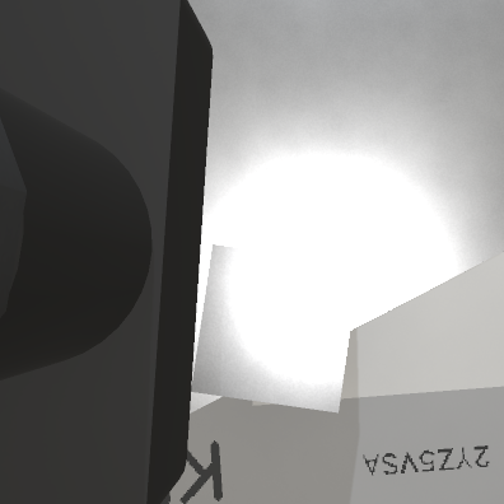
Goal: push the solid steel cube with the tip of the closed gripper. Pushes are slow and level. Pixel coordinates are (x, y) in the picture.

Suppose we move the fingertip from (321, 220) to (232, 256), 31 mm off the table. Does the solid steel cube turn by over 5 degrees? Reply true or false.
true
